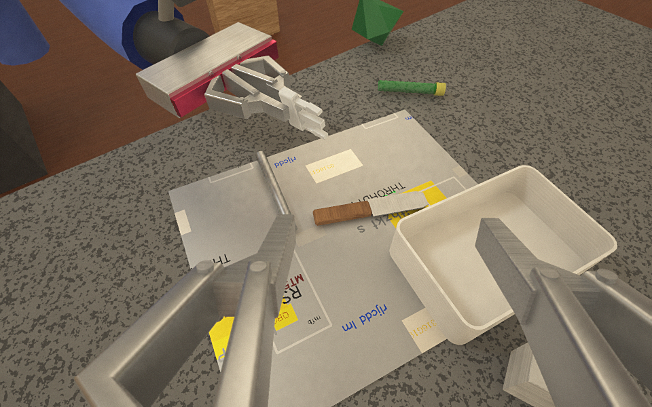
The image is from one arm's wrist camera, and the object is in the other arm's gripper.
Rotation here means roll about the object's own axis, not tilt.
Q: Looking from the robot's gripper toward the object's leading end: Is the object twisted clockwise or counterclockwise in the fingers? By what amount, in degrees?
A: Clockwise, 12 degrees

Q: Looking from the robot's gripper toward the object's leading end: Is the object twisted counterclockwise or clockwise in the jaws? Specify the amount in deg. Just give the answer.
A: Clockwise, 12 degrees

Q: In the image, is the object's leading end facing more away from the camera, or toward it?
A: Toward
